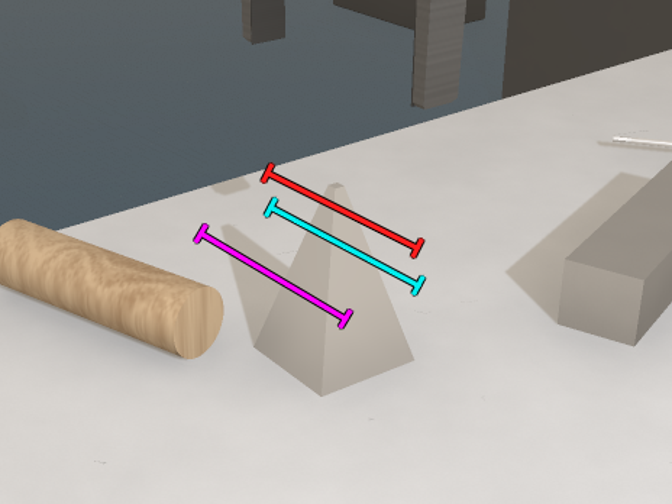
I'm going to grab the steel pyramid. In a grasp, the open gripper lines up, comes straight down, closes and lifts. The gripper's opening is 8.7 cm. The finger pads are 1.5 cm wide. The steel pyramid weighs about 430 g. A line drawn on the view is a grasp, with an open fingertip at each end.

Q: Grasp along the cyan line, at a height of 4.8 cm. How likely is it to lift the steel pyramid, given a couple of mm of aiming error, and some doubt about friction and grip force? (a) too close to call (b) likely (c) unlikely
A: b
